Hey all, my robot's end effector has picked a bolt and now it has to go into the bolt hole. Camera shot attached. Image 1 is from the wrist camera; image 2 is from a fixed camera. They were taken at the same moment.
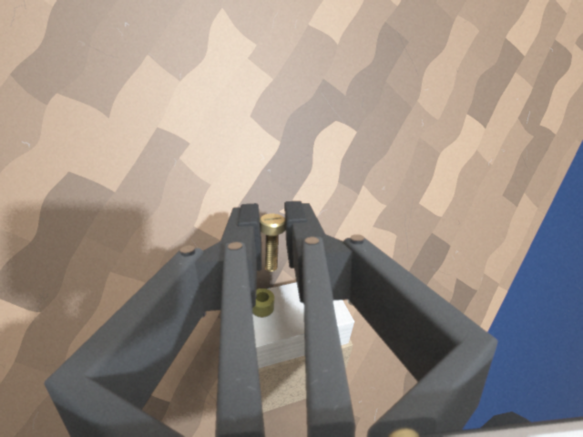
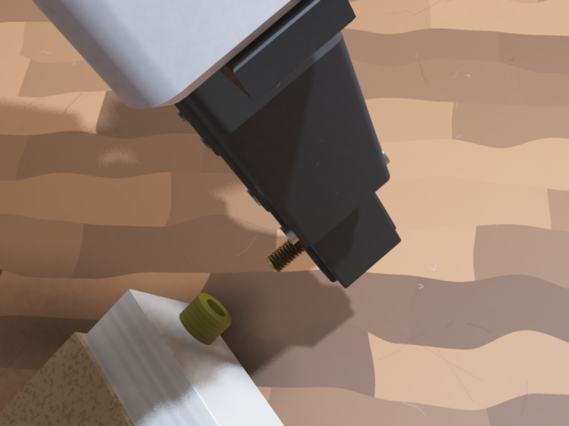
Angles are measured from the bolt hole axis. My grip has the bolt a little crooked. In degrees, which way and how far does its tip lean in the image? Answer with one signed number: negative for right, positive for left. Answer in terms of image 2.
6°

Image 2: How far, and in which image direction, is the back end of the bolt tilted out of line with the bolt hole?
6° to the right

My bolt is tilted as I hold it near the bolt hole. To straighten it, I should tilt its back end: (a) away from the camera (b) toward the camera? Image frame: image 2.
b

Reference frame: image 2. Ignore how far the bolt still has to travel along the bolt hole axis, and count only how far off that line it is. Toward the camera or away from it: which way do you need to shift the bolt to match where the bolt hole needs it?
Away

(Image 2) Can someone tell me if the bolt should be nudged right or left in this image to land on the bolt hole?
It should be nudged left.
